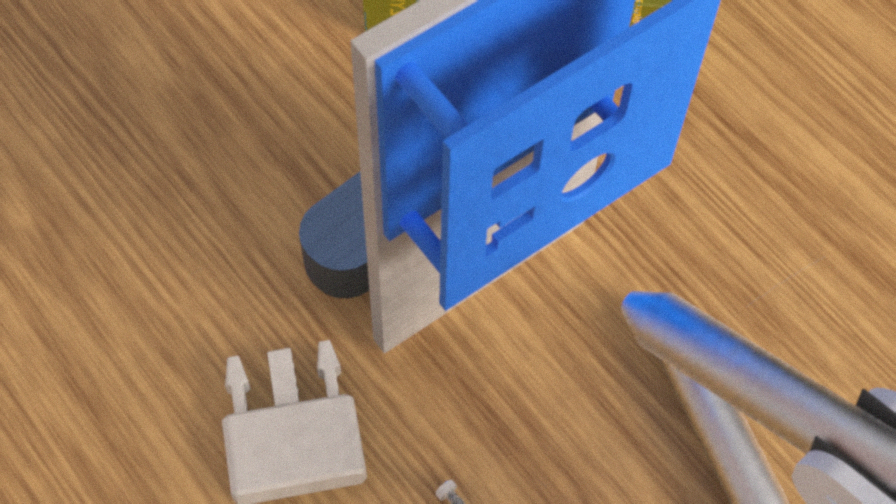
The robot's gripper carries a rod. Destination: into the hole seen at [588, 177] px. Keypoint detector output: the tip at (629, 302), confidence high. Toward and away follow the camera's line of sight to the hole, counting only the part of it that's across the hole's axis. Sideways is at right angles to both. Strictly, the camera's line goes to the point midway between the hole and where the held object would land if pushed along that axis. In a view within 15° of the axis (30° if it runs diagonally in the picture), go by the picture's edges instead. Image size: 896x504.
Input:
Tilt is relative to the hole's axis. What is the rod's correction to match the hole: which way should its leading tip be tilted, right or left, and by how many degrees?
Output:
Right, 15 degrees
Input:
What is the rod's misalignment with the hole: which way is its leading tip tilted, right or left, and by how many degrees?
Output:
Left, 15 degrees
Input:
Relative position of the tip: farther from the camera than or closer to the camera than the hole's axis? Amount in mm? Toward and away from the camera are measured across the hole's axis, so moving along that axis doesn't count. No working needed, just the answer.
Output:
farther, 8.8 mm
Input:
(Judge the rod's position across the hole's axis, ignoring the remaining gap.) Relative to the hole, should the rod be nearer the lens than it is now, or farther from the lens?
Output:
Nearer
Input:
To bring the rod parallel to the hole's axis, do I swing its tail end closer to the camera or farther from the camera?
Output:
farther
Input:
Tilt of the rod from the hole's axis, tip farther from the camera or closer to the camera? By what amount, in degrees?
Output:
farther, 13 degrees
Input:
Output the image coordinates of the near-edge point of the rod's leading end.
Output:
(625, 298)
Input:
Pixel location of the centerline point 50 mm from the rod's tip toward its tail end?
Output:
(817, 421)
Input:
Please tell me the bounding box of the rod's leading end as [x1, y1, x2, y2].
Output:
[621, 290, 638, 313]
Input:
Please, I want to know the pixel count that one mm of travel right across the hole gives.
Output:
4.5
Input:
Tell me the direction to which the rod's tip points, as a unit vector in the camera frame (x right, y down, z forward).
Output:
[-0.68, -0.46, 0.56]
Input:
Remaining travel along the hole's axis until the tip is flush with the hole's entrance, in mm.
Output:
25.3 mm
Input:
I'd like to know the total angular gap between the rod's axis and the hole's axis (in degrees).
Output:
20 degrees
